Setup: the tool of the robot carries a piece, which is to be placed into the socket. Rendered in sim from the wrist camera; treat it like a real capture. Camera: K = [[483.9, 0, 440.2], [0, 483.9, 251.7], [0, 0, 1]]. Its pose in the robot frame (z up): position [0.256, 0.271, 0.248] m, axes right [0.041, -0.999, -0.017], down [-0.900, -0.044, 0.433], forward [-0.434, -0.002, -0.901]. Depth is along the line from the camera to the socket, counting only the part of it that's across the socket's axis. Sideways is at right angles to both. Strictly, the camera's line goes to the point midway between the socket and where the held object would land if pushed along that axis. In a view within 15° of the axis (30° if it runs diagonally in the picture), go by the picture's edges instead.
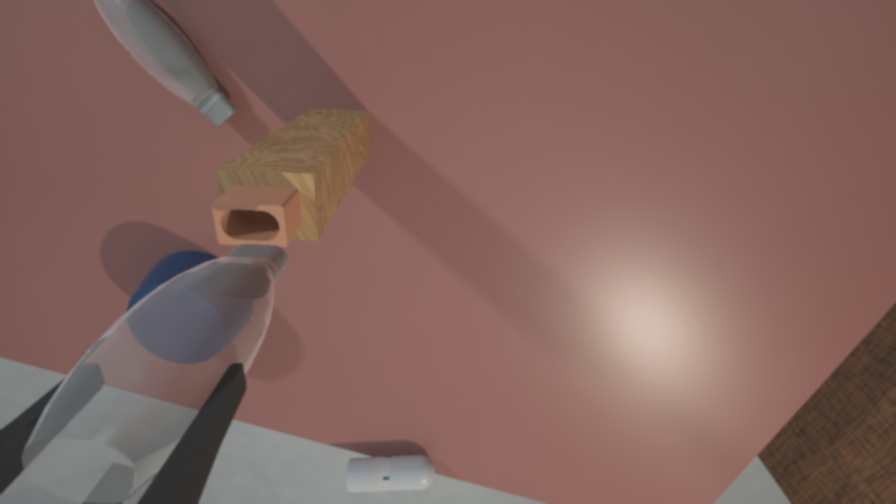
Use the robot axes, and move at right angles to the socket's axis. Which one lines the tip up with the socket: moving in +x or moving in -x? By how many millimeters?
3.6 mm +x
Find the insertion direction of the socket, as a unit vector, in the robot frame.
[0.00, 0.00, -1.00]
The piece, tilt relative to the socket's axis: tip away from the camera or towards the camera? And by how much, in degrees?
2.1 degrees away
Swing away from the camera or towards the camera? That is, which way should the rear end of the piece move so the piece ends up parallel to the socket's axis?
away
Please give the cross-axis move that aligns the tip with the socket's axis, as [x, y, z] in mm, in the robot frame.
[3.6, 6.6, 0.0]
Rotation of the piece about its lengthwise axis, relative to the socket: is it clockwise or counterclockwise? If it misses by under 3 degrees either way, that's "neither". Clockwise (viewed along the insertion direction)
neither
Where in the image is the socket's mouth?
x=250, y=225
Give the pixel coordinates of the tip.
x=260, y=256
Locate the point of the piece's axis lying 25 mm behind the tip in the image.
x=220, y=304
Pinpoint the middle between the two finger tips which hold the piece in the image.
x=168, y=372
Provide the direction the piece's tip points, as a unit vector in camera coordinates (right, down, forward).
[0.00, -0.40, 0.92]
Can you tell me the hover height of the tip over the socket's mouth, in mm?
11.4
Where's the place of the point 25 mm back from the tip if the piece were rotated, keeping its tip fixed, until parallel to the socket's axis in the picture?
x=219, y=308
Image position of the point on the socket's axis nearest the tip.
x=233, y=242
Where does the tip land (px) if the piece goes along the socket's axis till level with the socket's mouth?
x=275, y=238
